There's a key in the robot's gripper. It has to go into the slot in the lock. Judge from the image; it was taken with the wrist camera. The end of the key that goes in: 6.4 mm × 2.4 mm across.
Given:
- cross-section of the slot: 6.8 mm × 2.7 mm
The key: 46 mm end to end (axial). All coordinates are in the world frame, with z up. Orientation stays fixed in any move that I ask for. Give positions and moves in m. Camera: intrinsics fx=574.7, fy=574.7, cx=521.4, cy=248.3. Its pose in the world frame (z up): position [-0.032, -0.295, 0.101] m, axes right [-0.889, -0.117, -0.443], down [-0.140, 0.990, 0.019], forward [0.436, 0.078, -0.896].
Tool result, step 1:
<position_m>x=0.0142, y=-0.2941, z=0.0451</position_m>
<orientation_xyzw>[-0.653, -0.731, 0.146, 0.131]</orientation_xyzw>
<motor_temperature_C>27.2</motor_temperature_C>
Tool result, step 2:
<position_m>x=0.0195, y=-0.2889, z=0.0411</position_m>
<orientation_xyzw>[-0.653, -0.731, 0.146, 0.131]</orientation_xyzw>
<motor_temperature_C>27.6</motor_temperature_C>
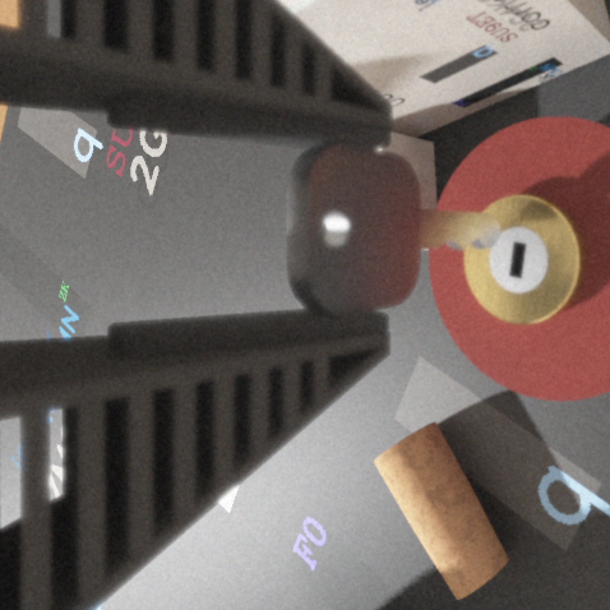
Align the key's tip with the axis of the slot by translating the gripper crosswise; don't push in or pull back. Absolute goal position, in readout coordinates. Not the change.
x=0.0156, y=-0.2840, z=0.0411

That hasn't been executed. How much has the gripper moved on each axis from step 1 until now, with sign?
x=0.0053, y=0.0052, z=-0.0040
